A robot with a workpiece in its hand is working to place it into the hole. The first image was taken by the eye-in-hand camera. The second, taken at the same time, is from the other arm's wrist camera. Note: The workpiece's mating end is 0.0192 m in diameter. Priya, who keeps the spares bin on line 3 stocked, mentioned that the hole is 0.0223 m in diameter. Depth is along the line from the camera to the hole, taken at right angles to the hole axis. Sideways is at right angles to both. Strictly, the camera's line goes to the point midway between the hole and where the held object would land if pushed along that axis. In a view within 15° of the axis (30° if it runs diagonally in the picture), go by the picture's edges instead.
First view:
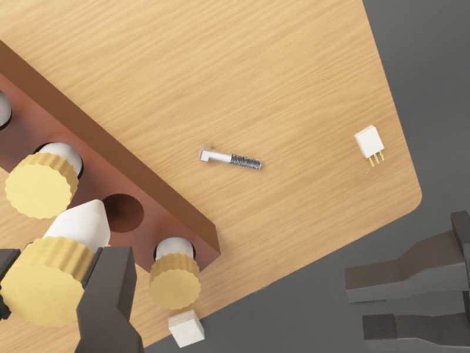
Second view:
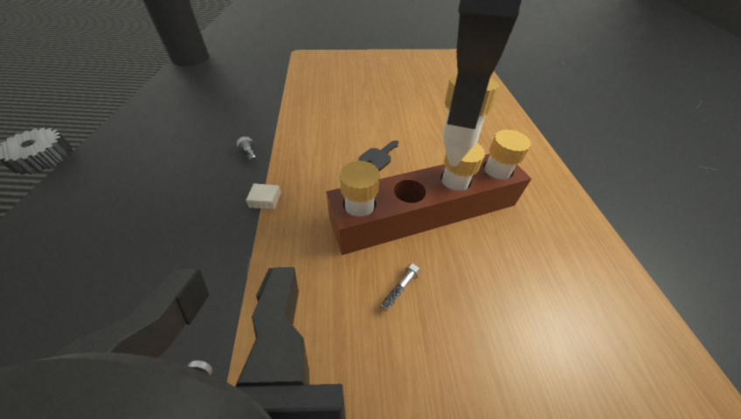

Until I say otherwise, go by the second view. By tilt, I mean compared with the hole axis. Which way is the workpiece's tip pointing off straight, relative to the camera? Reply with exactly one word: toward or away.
toward
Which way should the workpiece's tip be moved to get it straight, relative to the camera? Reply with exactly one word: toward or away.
away
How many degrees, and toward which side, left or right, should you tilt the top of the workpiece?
2.7 degrees, right
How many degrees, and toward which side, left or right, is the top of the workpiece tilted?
2.7 degrees, left
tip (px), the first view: (97, 204)
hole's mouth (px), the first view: (120, 213)
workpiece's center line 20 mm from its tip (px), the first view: (79, 236)
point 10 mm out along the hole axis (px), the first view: (118, 224)
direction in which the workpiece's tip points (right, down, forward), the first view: [-0.02, -0.46, 0.89]
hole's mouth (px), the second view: (409, 190)
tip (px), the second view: (453, 164)
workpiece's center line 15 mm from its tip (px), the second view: (458, 141)
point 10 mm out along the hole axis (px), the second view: (411, 180)
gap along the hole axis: 30.6 mm
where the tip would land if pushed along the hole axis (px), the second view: (441, 198)
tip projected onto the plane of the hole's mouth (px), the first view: (109, 172)
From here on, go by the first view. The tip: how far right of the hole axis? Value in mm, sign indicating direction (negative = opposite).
-10.4
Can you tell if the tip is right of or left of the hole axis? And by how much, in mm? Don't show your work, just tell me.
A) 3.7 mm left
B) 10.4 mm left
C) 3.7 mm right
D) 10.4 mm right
B
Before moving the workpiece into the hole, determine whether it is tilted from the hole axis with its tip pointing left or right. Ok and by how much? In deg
5.8 degrees right
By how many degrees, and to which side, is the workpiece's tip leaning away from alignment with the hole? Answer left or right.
5.8 degrees, right
